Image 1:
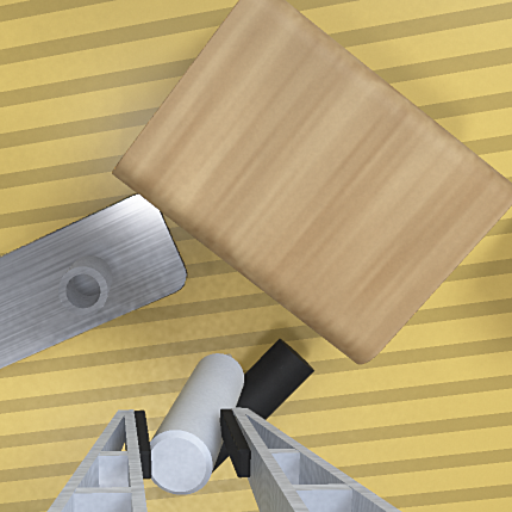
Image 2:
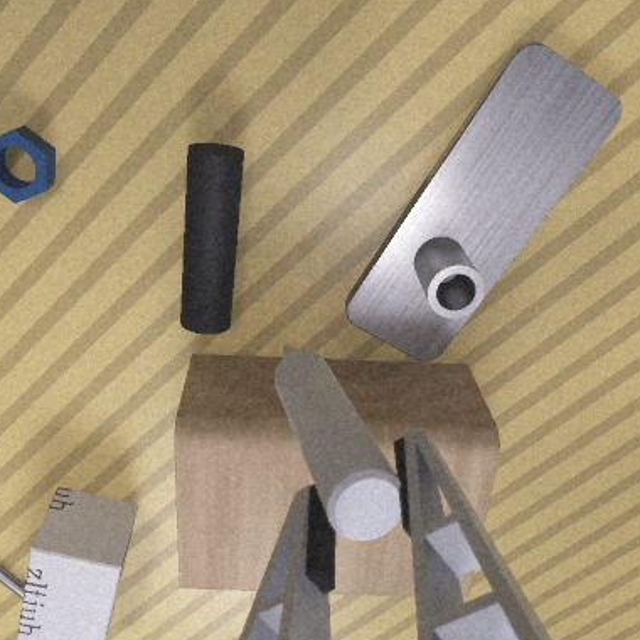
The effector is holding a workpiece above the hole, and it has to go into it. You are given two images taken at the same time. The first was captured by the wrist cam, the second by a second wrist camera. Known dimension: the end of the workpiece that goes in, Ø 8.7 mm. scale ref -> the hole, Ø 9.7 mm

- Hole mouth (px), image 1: [83, 291]
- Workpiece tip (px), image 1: [228, 356]
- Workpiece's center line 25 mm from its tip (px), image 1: [216, 383]
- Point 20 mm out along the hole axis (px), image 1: [75, 305]
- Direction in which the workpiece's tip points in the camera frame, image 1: [0.29, -0.22, 0.93]
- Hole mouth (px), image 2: [456, 292]
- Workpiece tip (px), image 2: [286, 346]
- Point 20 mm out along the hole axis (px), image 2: [473, 325]
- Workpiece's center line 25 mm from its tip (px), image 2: [305, 384]
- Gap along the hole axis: 9.9 mm
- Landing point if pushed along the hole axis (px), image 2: [286, 330]
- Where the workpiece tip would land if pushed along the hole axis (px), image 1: [225, 347]
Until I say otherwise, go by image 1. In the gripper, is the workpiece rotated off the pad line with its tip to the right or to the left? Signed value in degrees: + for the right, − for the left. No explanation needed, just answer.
15.5
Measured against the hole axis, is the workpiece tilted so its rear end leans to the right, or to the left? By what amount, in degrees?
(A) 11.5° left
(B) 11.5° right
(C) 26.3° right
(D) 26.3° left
A
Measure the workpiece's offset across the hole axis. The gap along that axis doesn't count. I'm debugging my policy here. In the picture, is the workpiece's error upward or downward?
Downward
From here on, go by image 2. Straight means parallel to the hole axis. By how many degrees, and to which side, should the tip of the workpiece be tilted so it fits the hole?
10.8° to the right
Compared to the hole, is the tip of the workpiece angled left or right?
Left.
